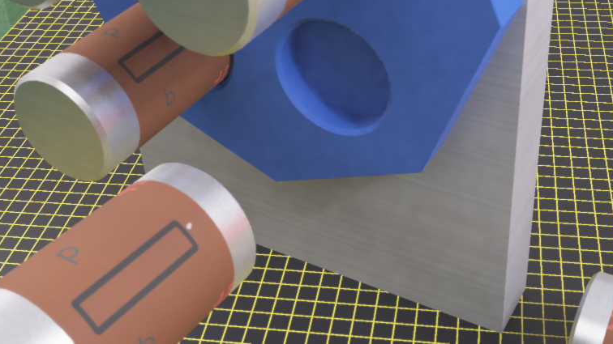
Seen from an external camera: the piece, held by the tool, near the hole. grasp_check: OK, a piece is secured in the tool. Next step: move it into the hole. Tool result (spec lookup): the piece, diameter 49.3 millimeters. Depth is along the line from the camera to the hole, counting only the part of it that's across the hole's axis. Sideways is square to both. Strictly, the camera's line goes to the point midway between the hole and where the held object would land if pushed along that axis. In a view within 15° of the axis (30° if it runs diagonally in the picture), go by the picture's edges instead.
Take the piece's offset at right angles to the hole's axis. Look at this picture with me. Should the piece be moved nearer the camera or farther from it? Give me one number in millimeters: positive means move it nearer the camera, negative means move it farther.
+7.5 mm
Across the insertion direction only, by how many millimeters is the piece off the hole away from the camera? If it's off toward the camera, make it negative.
+7.5 mm
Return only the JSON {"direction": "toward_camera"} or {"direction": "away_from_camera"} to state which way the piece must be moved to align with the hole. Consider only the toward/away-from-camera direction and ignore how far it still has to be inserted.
{"direction": "toward_camera"}
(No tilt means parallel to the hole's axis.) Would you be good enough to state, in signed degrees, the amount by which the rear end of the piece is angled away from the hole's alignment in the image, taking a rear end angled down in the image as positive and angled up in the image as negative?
-4°
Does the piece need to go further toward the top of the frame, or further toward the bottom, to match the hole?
Further toward the top
